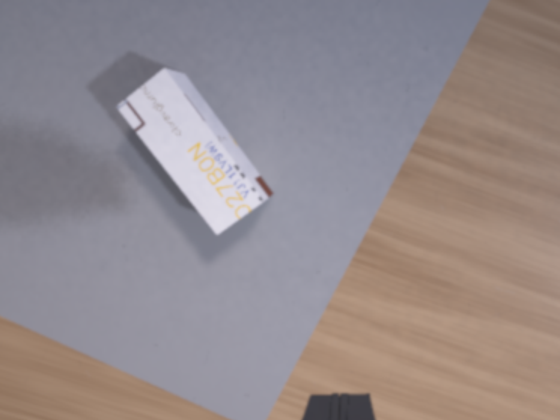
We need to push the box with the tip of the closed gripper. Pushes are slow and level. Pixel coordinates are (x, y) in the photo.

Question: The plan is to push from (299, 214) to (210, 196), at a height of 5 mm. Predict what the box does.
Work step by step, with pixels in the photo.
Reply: In the photo, it goes mostly left.
The center of mass is at (200, 153). Projected to the push's height, it's at (205, 152).
The push's line passes below the center of mass.
Pushing left, below the center of mass, turns it clockwise.
Answer: It slides, and turns clockwise by about 30° (seen from above).
